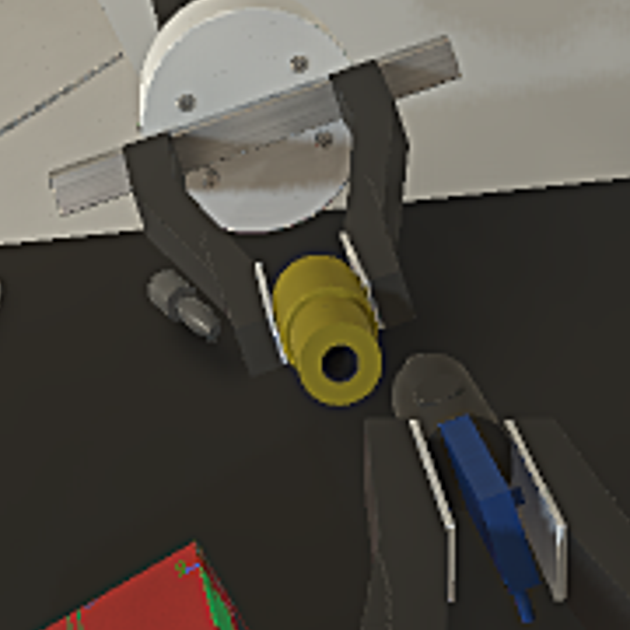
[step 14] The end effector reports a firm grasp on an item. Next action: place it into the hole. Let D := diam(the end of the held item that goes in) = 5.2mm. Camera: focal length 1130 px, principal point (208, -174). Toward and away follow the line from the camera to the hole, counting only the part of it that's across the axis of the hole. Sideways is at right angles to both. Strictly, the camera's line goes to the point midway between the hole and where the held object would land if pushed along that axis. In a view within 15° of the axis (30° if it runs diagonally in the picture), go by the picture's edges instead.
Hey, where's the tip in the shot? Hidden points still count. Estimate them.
(419, 369)
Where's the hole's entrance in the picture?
(340, 364)
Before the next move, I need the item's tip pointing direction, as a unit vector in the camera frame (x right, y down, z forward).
[-0.05, 0.03, 1.00]
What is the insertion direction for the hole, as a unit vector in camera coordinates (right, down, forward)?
[-0.06, -0.03, 1.00]
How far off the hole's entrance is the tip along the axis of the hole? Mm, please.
7 mm
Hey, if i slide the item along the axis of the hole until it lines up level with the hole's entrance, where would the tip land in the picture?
(409, 349)
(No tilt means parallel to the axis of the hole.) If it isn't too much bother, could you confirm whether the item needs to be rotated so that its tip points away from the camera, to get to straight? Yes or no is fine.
No
